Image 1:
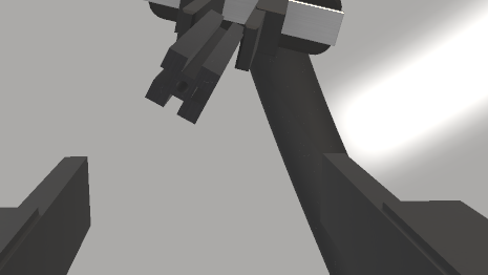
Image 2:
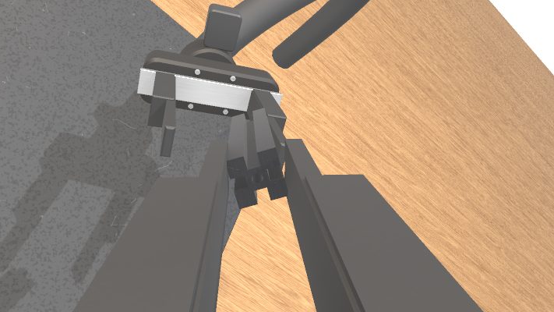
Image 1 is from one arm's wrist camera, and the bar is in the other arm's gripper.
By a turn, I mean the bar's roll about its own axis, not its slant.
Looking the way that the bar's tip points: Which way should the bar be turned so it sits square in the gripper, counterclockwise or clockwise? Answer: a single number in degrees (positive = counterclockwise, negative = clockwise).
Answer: -15
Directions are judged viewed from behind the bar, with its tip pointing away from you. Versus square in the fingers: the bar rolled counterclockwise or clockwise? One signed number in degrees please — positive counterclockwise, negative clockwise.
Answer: +15
